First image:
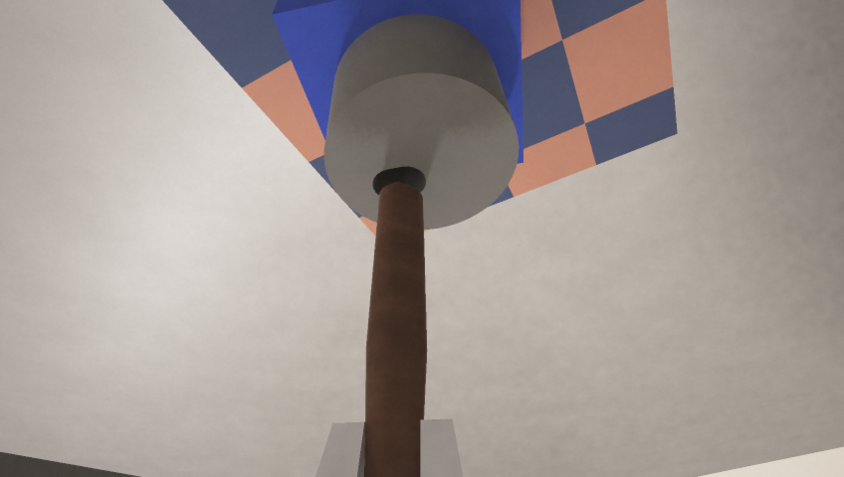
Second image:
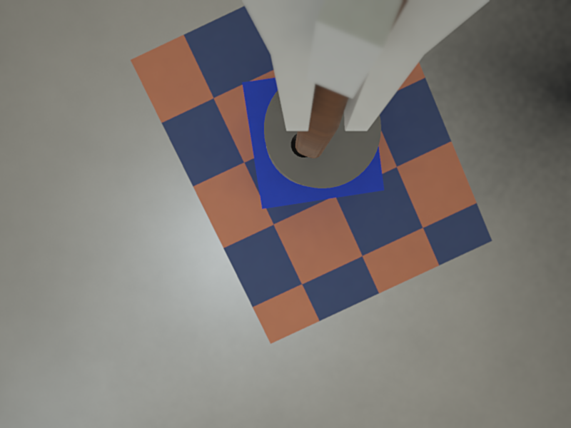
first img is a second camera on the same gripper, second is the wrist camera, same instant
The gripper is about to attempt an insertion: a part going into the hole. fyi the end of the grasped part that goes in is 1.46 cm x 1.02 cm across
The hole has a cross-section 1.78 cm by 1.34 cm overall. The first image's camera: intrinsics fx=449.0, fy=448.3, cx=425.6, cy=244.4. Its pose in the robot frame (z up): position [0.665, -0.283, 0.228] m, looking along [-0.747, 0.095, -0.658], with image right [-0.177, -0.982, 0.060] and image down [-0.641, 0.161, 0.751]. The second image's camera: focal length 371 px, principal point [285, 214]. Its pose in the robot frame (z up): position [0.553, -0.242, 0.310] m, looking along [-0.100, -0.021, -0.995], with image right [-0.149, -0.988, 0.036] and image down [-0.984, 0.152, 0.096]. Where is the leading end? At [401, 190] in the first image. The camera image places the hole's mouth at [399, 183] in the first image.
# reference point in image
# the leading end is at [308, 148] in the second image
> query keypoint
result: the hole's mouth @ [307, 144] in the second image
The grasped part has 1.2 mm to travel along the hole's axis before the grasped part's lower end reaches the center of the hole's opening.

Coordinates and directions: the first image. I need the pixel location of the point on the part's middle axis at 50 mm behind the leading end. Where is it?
[397, 310]

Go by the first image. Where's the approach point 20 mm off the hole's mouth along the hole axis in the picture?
[400, 227]

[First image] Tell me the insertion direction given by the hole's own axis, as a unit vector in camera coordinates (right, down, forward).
[-0.06, -0.75, 0.66]

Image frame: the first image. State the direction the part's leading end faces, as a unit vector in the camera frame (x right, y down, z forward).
[-0.02, -0.69, 0.72]

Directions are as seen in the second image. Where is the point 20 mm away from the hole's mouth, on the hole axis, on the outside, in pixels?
[311, 140]

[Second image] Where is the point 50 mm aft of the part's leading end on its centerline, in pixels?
[317, 126]

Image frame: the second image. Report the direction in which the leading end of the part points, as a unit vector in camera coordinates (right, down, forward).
[0.00, -0.01, 1.00]

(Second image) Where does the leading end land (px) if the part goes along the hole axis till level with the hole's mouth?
[308, 148]

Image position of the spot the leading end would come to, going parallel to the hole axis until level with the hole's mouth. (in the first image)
[401, 188]

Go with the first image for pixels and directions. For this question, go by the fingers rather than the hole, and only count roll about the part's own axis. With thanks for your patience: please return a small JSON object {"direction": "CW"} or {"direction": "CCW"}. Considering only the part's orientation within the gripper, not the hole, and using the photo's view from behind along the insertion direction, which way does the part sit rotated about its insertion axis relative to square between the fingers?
{"direction": "CW"}

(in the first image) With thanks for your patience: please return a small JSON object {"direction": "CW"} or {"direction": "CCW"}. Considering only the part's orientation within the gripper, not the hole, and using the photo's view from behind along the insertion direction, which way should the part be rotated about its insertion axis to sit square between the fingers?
{"direction": "CCW"}

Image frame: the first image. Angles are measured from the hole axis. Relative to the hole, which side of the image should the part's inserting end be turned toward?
Left

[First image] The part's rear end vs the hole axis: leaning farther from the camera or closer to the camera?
Closer

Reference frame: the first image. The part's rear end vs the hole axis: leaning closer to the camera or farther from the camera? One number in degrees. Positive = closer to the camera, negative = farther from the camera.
4.7

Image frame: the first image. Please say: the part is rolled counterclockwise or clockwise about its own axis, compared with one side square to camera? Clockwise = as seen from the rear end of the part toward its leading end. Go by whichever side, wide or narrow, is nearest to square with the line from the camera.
Clockwise

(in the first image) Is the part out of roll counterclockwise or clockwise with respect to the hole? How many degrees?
Clockwise, 30.9°

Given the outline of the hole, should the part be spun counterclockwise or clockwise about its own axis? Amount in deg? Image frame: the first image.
Counterclockwise, 30.9°

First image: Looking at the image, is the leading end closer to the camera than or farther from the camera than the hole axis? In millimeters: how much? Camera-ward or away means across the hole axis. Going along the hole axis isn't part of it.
Farther, 2 mm

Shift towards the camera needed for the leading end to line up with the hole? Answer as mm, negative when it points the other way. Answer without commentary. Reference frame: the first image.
2

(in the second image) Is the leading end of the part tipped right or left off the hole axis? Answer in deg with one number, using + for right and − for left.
2.0

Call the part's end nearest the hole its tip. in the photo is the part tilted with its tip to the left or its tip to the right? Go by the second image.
right
